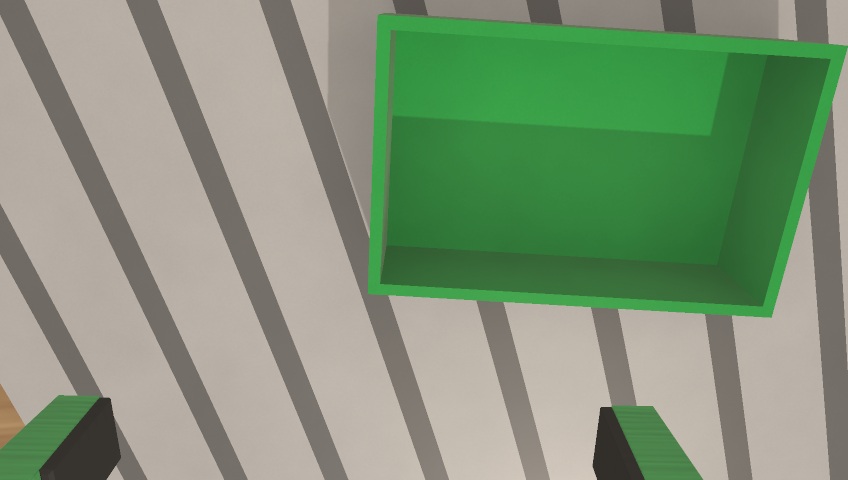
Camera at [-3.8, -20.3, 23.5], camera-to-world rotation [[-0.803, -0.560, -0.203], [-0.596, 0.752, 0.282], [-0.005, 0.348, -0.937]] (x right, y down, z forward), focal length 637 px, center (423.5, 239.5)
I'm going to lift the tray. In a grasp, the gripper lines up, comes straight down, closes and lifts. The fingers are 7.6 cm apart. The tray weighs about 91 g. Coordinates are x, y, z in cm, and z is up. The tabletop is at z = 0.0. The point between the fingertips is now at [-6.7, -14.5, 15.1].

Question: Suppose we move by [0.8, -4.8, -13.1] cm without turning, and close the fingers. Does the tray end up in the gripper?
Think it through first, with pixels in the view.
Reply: Open fingertips: [344, 69] and [576, 73]
Their height above the table: 2.0 cm
Way in: clear.
The fingers overlap it by 2.0 cm from their tips.
Width at the pads: 0.5 cm
Once gripped, the pads press on it head-on.
Weight: about 91 g
Center of mass: [573, 160], 7.3 cm horizontally from the middle of where it's gripped
The pads can hold that.
Answer: Yes.
